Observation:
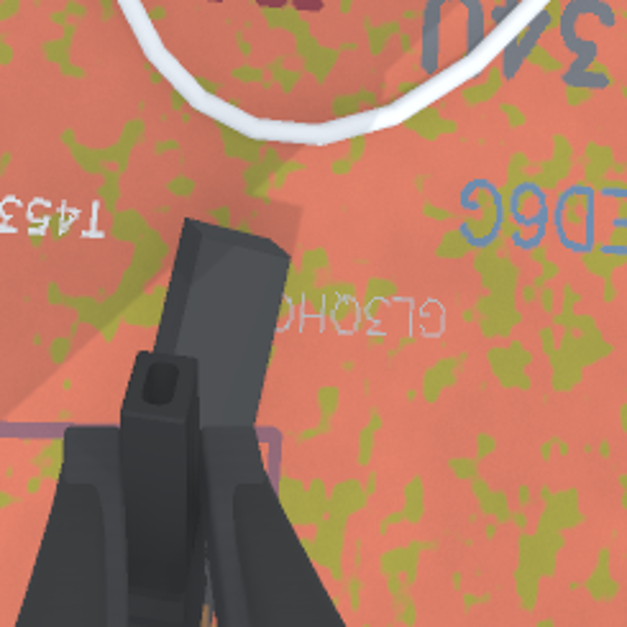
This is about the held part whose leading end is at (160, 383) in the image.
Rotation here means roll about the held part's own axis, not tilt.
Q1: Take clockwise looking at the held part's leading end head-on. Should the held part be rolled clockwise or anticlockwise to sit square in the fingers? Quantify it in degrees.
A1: 13 deg anticlockwise

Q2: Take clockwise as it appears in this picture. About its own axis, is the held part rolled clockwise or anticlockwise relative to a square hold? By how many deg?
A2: 13 deg clockwise
